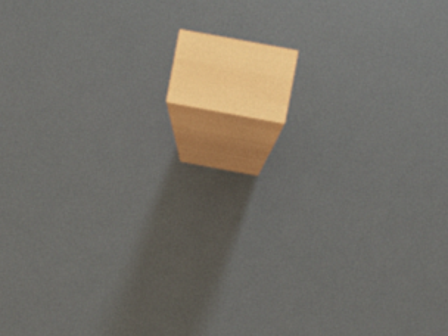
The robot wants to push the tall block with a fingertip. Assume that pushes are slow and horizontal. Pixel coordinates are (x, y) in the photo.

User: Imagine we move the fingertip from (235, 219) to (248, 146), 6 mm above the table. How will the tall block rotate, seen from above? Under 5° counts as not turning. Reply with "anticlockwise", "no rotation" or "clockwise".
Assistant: anticlockwise
